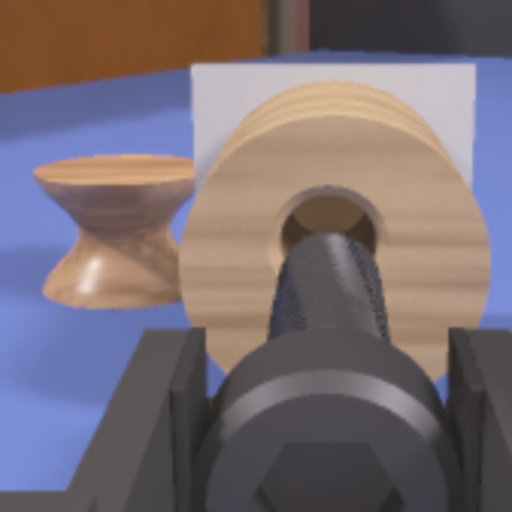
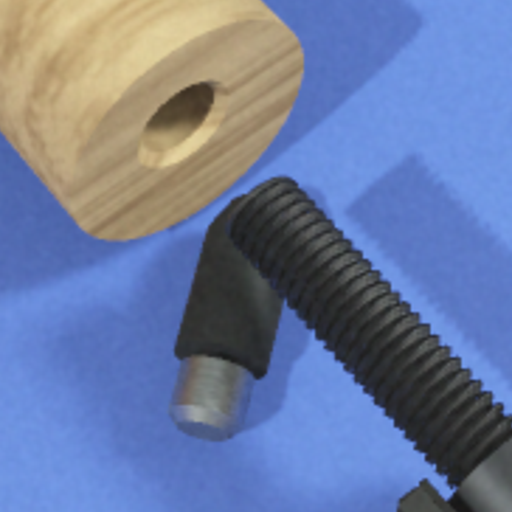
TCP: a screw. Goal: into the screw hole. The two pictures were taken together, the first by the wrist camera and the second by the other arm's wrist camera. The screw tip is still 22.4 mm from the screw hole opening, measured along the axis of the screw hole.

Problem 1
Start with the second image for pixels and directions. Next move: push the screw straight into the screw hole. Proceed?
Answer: Yes. It's lined up and straight, so push it straight in.
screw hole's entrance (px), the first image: [328, 245]
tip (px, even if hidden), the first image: [328, 281]
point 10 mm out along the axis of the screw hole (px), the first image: [328, 260]
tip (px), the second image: [258, 206]
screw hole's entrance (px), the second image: [183, 125]
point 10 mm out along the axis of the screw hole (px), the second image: [216, 160]
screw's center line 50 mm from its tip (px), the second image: [446, 413]
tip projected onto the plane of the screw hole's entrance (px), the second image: [184, 125]
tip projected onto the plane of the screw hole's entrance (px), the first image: [328, 246]
